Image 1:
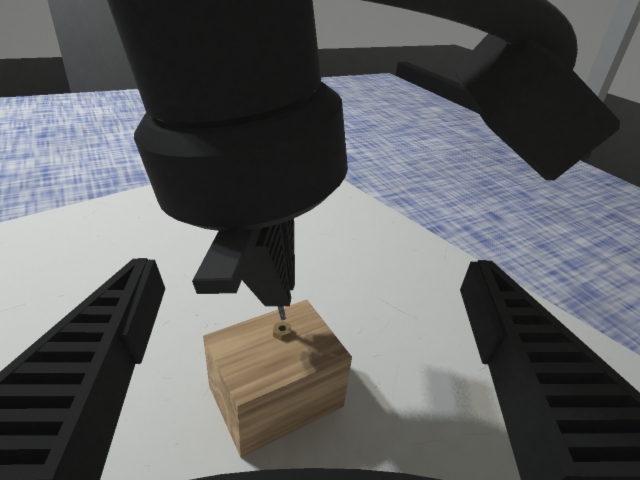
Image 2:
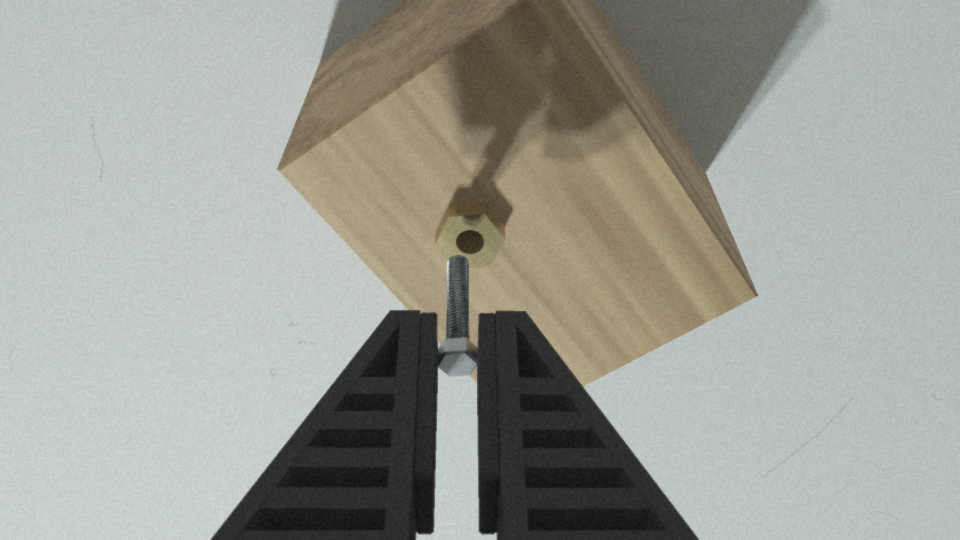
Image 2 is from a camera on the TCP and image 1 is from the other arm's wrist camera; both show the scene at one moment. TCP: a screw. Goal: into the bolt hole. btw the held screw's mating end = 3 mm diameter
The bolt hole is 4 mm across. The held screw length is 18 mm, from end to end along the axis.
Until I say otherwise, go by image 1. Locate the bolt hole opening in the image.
(282, 328)

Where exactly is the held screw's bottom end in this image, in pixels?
(283, 318)

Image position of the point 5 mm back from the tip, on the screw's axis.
(281, 311)

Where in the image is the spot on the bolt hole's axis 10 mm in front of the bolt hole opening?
(282, 313)

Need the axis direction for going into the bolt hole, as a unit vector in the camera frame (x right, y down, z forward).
[-0.08, 0.82, 0.57]

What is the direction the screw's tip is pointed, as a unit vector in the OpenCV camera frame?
[0.11, 0.81, 0.57]

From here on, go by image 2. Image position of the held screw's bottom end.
(458, 262)

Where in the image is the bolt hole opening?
(470, 242)

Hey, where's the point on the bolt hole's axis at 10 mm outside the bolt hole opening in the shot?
(469, 282)

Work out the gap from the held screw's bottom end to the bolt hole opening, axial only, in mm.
5.3 mm

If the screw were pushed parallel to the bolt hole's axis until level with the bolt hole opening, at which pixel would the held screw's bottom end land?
(458, 241)

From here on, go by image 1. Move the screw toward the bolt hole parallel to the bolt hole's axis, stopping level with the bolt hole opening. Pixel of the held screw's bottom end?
(282, 325)

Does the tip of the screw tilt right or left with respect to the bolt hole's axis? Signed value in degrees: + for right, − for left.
11

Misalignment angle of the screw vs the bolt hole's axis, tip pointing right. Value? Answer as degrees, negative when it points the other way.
11

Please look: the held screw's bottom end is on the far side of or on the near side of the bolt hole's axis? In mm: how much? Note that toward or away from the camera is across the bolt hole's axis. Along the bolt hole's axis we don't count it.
far side, 1.5 mm

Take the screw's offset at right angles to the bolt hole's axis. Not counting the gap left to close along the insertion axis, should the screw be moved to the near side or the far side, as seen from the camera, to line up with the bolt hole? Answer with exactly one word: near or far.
near

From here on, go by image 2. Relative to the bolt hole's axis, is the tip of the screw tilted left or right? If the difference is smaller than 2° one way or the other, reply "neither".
neither

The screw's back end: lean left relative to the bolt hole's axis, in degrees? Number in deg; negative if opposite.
-1
